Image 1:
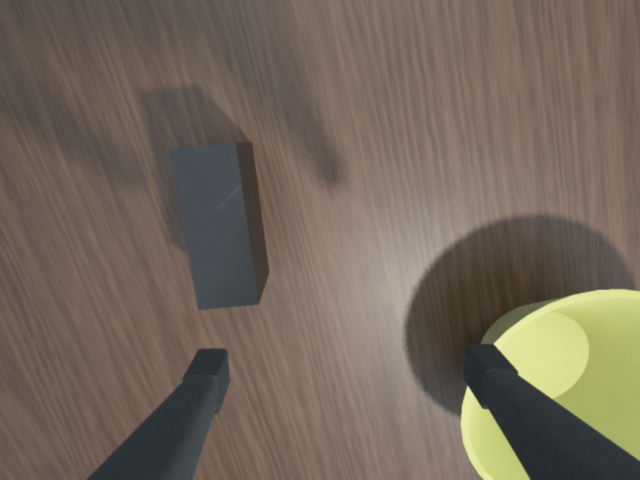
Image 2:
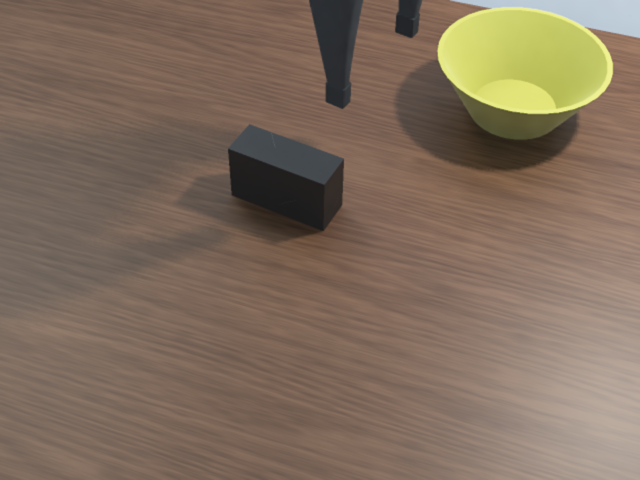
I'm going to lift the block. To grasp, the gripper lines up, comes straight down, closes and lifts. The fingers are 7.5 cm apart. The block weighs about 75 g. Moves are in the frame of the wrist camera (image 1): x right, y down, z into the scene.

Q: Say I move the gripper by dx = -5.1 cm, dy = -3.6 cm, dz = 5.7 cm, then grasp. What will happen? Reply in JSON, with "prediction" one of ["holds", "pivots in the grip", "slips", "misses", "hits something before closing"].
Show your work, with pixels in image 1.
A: Open fingertips: [148, 248] and [309, 246]
Their height above the table: 2.9 cm
Way in: clear.
The fingers overlap it by 1.4 cm from their tips.
Width at the pads: 2.7 cm
Once gripped, the pads press on it about 5° from head-on.
Weight: about 75 g
Center of mass: [227, 220], 1.1 cm horizontally from the middle of where it's gripped
The pads can hold that.
Answer: {"prediction": "holds"}

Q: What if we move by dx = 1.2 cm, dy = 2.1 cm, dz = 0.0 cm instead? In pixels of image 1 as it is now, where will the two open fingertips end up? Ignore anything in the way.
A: [267, 433] and [501, 428]

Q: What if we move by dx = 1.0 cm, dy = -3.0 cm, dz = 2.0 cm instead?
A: [270, 267] and [471, 265]
